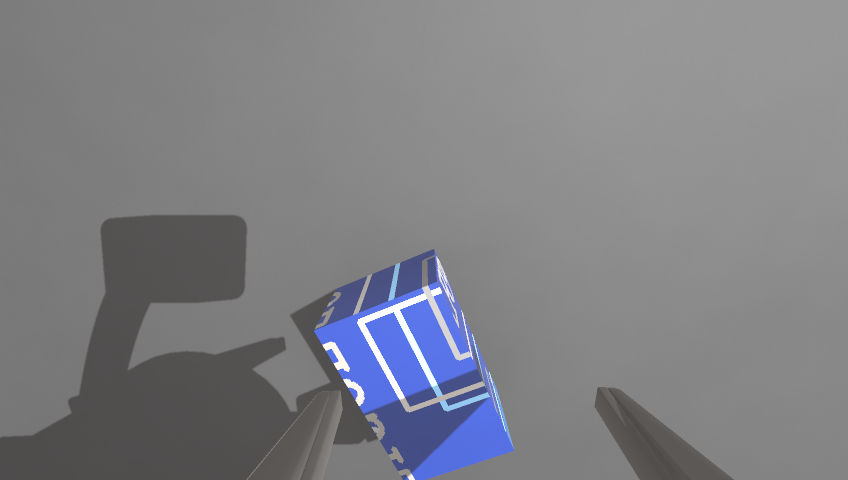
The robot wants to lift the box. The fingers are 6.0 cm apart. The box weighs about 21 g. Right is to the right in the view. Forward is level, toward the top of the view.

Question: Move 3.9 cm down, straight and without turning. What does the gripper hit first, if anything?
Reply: The box

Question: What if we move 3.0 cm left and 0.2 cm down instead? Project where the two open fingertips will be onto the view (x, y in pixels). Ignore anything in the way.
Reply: (218, 394) and (467, 391)

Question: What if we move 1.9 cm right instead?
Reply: (423, 399) and (676, 395)

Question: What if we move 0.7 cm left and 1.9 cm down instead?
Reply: (332, 351) and (541, 348)
